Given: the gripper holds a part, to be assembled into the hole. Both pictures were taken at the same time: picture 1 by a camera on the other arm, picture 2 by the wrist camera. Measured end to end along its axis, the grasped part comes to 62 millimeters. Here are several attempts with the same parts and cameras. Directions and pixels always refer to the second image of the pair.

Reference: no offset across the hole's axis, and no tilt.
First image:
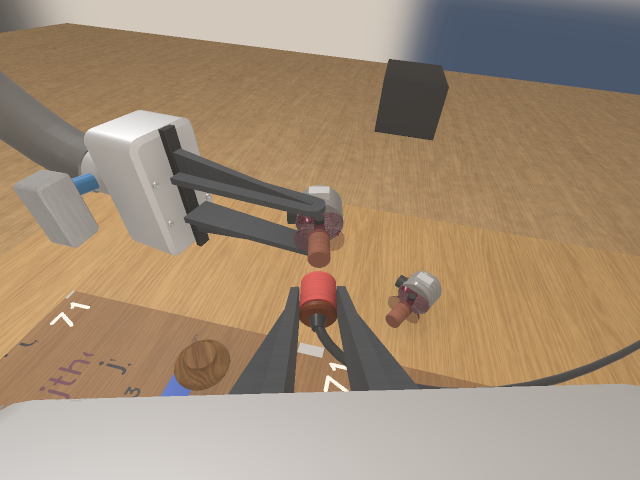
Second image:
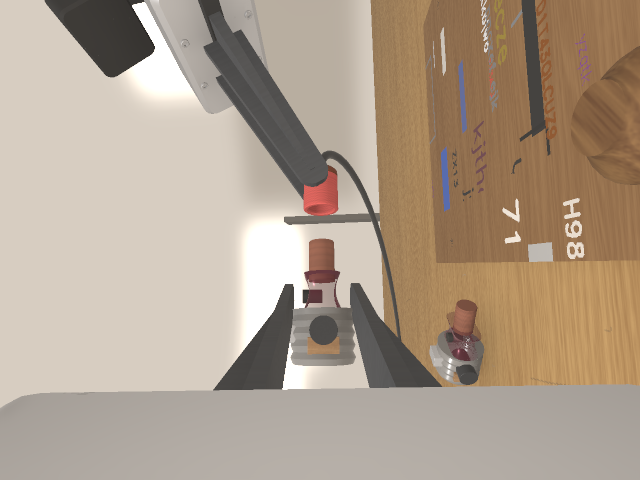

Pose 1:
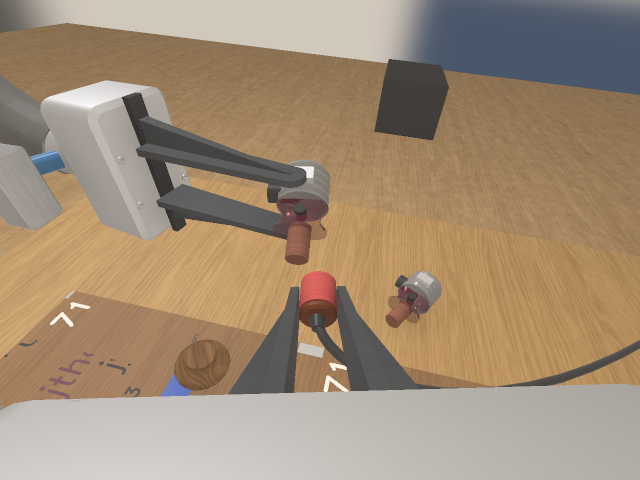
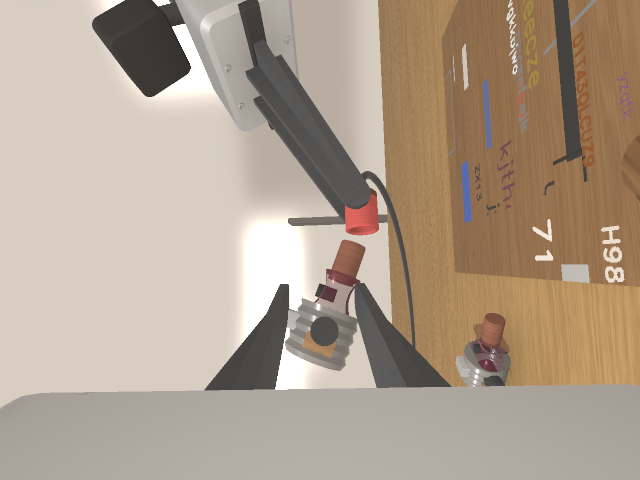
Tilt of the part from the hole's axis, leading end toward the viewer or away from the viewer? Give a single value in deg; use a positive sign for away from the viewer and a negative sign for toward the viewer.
-1

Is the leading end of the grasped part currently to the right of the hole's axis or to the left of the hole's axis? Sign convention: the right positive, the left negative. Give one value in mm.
-5
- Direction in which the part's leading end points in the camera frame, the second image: [0.35, -0.92, 0.19]
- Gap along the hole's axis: 11 mm

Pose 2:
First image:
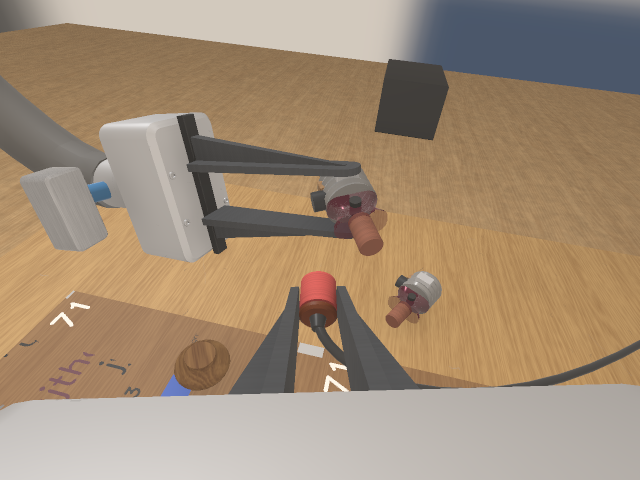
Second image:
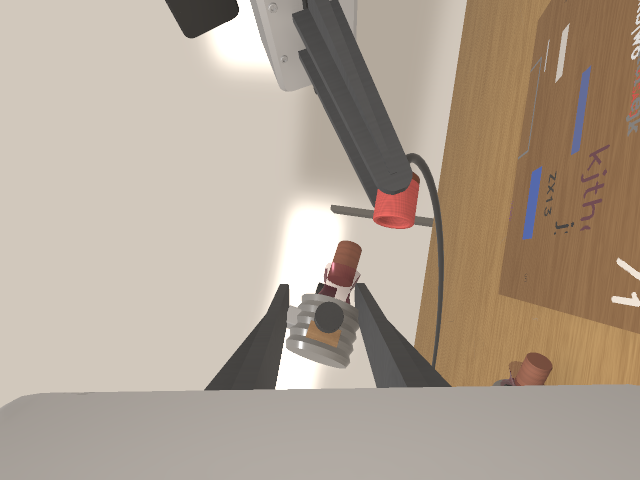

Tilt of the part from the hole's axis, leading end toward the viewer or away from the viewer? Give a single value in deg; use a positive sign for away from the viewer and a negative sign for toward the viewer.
+14

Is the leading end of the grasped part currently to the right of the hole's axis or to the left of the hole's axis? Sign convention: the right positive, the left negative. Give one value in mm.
-19
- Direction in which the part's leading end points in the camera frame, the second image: [0.31, -0.85, 0.44]
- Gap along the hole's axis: 8 mm

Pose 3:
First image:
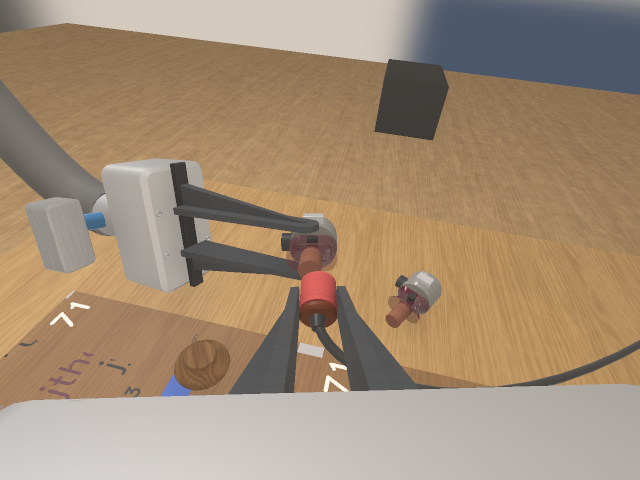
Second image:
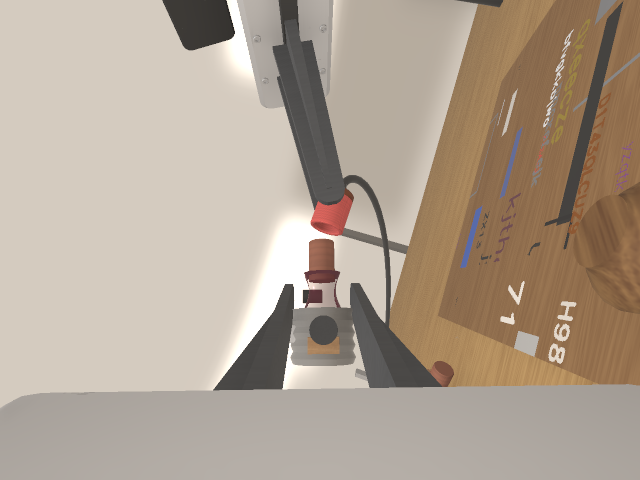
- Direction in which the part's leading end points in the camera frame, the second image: [-0.01, -0.96, 0.27]
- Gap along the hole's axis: 10 mm

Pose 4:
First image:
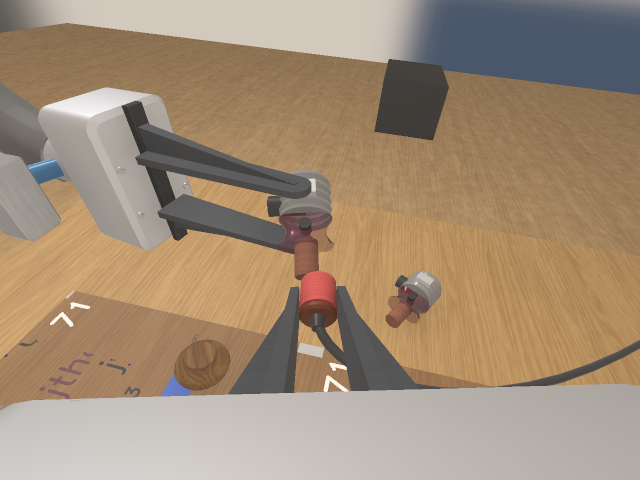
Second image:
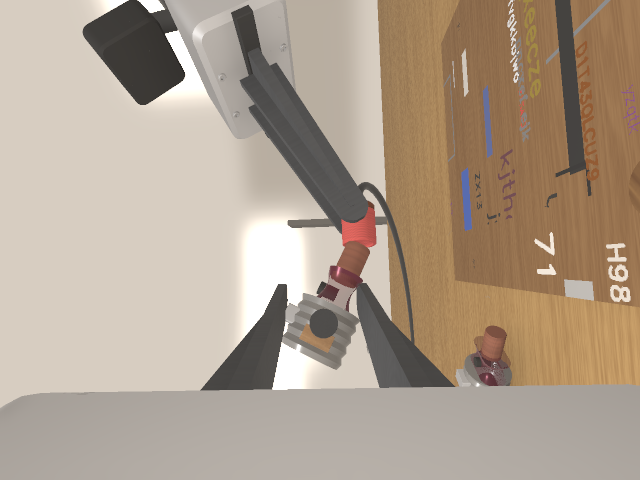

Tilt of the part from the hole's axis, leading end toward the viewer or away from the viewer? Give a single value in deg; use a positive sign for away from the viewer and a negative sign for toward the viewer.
+6

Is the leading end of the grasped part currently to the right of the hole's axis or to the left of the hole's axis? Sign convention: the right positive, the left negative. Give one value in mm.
0
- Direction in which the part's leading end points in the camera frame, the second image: [0.43, -0.86, 0.29]
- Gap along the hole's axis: 3 mm

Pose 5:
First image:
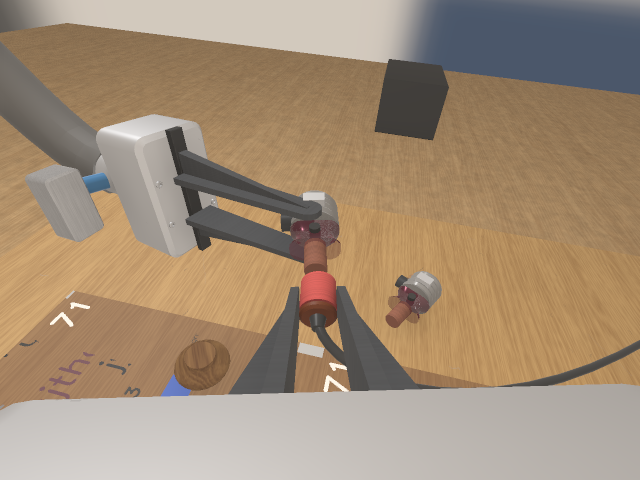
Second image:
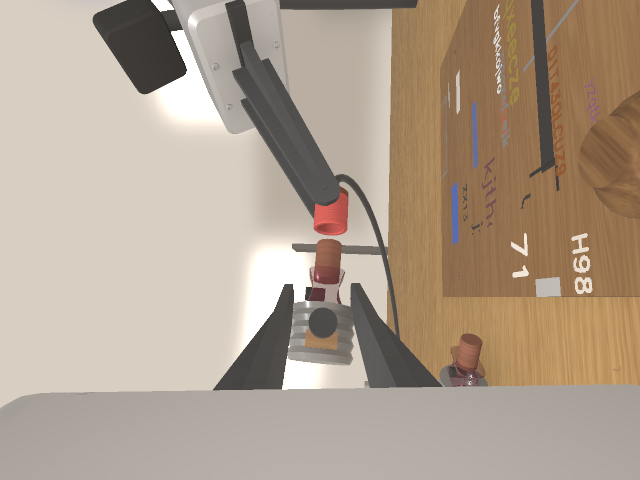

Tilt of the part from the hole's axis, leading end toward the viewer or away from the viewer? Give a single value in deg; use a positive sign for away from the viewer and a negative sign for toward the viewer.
+2

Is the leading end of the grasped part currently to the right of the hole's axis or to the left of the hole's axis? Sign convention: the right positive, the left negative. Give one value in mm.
0
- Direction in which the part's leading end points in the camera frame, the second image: [0.09, -0.92, 0.39]
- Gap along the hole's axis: 9 mm
